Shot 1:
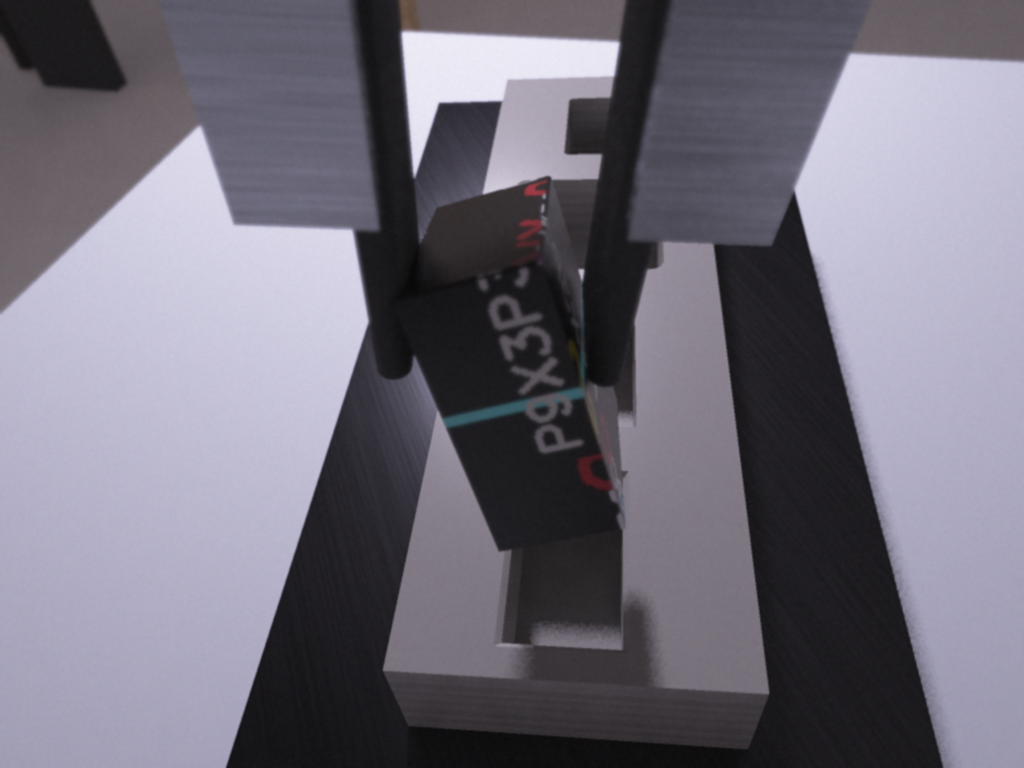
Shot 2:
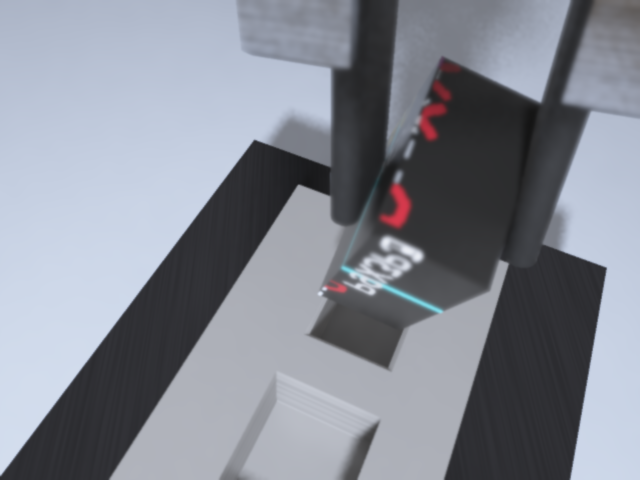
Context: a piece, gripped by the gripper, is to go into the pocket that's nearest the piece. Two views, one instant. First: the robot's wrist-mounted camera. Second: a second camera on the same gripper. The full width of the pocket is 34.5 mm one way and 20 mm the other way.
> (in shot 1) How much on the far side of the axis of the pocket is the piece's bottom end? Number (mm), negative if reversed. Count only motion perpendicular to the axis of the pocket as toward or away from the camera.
1
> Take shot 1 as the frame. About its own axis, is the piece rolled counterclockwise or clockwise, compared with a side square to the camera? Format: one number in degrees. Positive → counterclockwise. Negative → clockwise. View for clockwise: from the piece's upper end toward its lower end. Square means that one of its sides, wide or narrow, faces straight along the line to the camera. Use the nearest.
-13
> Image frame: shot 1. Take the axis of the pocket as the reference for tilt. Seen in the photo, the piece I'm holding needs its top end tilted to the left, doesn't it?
No
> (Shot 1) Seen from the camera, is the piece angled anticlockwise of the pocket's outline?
Yes
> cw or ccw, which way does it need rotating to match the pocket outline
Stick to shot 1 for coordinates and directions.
cw
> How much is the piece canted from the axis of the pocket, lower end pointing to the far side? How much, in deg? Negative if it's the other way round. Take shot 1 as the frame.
-16
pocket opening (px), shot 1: [566, 551]
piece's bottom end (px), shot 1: [564, 470]
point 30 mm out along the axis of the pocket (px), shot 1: [560, 445]
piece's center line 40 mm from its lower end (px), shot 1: [484, 242]
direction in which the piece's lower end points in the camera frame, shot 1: [0.30, 0.82, 0.48]
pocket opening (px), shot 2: [374, 291]
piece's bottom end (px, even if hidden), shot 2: [384, 243]
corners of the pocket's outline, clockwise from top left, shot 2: [362, 228], [433, 255], [388, 366], [309, 332]
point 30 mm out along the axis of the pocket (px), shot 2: [393, 216]
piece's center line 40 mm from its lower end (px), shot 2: [460, 170]
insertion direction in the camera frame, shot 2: [-0.05, 0.59, 0.80]
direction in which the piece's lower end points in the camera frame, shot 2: [-0.18, 0.28, 0.94]
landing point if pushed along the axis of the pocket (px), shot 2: [372, 295]
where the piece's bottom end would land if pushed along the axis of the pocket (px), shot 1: [568, 544]
